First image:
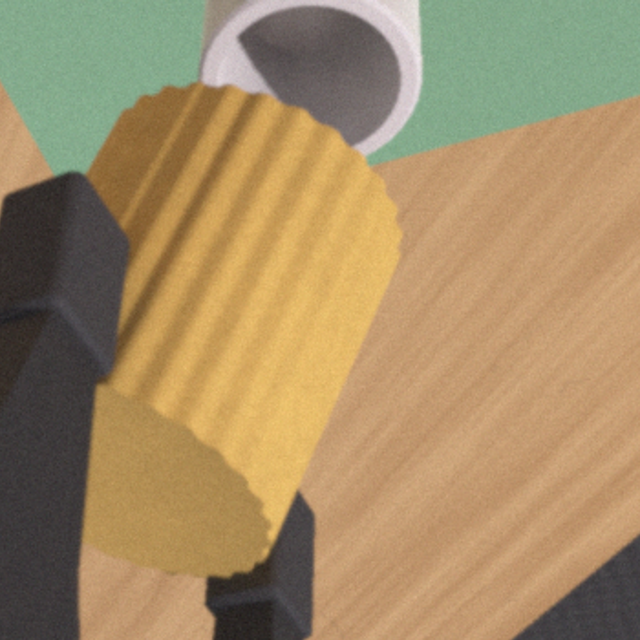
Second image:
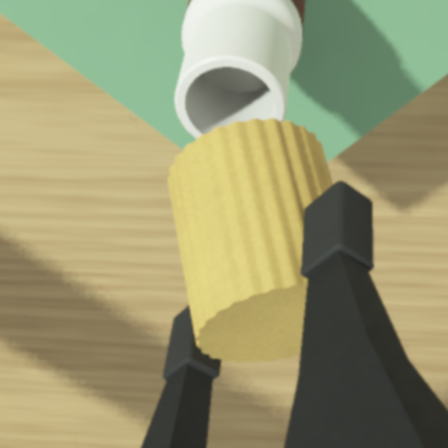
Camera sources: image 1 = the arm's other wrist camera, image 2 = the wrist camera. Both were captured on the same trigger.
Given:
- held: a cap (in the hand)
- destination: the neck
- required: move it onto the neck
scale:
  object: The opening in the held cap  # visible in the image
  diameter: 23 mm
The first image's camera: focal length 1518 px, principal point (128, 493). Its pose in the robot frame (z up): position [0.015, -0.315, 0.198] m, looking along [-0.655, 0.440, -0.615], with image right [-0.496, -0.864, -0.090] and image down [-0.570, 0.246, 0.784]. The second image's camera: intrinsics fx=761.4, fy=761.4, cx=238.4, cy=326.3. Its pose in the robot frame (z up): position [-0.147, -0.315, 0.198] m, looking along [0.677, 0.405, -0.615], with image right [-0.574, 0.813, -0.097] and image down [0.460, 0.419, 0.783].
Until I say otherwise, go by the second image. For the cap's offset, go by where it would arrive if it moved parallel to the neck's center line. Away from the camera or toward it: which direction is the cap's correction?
Toward the camera.

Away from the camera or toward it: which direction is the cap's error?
Away from the camera.
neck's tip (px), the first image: (308, 84)
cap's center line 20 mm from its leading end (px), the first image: (165, 371)
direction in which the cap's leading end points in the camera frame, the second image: [-0.18, -0.89, 0.41]

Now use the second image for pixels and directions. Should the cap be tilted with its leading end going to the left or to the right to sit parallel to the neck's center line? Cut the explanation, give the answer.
right

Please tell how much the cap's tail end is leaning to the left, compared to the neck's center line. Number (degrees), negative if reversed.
-17.6
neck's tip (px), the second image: (230, 107)
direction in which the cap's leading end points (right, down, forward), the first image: [0.41, -0.80, 0.44]
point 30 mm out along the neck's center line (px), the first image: (302, 305)

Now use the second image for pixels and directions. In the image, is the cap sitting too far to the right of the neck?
Yes

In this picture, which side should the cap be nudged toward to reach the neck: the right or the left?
It should be nudged toward the left.
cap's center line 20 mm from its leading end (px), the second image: (268, 266)
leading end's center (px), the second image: (246, 171)
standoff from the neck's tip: 15 mm
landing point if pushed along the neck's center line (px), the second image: (253, 122)
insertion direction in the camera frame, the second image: [0.10, -0.78, 0.61]
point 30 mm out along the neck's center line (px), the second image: (211, 216)

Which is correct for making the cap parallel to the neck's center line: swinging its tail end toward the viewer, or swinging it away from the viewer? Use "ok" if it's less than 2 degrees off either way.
toward

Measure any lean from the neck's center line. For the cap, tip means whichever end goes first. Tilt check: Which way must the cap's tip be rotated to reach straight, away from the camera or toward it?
The tip must be rotated 11.6° away from the camera.
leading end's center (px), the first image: (251, 203)
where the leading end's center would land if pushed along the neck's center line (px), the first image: (257, 104)

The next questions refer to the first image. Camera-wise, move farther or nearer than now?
Nearer

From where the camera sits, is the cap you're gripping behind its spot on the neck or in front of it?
Behind
